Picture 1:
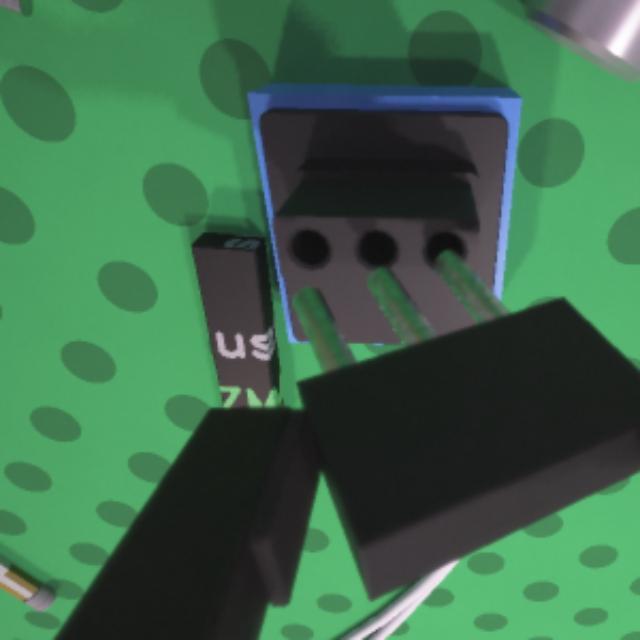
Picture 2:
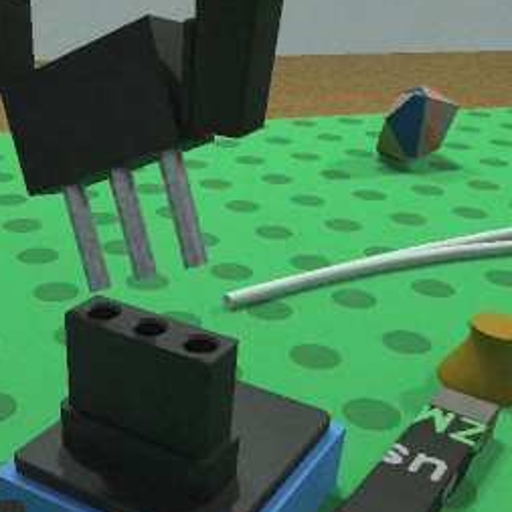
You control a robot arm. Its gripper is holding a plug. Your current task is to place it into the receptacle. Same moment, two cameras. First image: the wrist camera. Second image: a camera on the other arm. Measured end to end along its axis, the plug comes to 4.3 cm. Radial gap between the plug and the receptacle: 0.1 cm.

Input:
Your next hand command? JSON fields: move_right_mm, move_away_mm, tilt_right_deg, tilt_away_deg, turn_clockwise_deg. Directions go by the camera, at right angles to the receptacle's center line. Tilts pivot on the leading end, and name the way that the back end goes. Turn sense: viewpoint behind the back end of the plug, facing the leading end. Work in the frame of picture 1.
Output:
{"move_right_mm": -1.6, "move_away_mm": -0.6, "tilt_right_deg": -28, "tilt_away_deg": -4, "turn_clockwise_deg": 2}
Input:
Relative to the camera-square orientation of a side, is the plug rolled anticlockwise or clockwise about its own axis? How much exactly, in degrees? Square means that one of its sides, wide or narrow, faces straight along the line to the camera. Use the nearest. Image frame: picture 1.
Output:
clockwise, 24°
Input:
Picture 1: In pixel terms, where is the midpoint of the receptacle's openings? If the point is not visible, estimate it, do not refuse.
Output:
(377, 250)
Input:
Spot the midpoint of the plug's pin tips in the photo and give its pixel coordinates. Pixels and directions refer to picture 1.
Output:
(380, 279)
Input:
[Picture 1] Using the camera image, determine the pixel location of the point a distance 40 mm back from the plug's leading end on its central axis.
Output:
(513, 480)
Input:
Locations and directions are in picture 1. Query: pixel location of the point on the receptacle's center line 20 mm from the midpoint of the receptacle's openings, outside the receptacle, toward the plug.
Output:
(364, 304)
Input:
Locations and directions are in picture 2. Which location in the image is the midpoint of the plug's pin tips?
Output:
(146, 278)
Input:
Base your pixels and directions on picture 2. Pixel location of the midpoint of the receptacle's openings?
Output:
(149, 326)
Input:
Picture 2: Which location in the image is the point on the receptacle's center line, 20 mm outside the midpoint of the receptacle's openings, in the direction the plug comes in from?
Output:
(150, 233)
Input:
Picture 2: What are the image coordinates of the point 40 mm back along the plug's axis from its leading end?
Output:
(93, 72)
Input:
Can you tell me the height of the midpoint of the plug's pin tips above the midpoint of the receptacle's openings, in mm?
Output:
9.8 mm
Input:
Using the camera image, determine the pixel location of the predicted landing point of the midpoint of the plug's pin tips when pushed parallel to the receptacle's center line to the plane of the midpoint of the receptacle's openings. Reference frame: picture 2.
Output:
(146, 323)
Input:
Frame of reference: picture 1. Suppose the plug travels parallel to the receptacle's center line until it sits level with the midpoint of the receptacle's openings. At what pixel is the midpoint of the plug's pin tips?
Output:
(385, 255)
